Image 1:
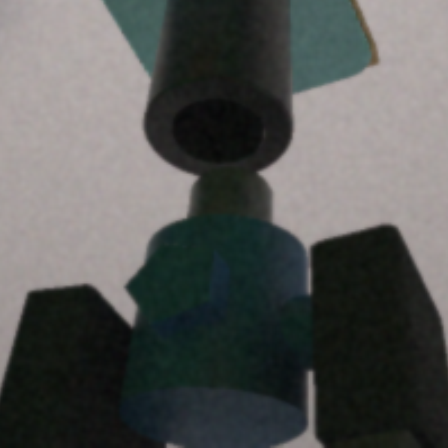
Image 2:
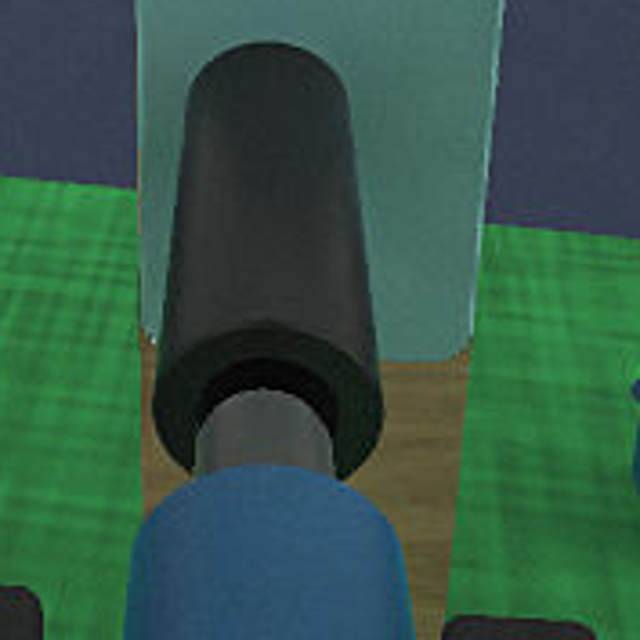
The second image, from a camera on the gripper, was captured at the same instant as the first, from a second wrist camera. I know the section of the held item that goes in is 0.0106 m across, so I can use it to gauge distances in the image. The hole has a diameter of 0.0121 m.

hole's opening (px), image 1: [217, 132]
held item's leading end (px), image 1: [232, 189]
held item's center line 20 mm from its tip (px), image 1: [221, 321]
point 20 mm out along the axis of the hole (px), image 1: [206, 253]
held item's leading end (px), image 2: [263, 438]
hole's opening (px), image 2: [267, 416]
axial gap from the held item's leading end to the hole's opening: 6.4 mm
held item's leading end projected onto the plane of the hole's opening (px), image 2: [263, 372]
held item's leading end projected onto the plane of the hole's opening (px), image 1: [234, 154]

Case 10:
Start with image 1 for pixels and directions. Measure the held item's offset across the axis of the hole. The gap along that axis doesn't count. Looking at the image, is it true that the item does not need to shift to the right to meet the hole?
Yes

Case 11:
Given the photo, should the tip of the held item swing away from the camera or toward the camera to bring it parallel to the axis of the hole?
away

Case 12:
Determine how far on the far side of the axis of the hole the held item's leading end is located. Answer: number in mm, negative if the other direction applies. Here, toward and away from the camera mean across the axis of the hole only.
4.0

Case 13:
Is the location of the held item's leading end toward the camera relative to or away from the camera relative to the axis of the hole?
away
